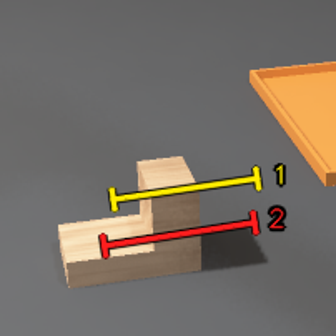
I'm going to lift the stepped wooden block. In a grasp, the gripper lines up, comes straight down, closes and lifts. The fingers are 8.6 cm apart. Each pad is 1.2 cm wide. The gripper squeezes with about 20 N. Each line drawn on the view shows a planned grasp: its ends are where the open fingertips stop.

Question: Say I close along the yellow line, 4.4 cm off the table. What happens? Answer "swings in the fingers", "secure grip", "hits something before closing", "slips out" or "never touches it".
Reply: secure grip
